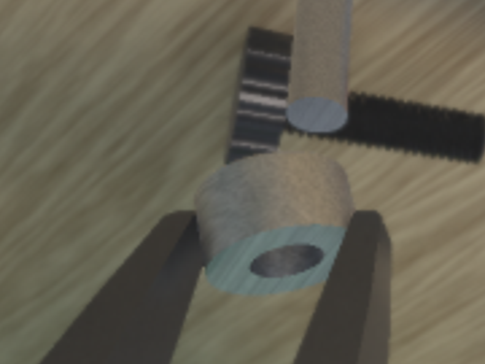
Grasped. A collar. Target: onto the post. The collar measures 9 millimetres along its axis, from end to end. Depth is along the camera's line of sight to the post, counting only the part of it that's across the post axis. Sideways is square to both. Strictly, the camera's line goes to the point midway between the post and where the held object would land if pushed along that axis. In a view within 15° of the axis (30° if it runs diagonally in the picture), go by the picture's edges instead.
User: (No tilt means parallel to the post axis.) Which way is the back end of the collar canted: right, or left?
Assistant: It's canted right.
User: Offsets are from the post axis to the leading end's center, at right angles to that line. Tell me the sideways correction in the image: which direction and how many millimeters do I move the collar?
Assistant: Right, 4 mm
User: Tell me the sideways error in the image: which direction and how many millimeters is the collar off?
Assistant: Left, 4 mm
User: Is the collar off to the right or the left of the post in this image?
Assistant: The left
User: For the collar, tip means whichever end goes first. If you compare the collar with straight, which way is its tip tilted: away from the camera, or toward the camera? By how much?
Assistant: Toward the camera, 3.8 degrees
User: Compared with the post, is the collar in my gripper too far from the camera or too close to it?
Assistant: It's too far from the camera.
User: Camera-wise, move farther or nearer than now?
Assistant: Nearer
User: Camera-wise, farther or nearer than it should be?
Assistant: Farther
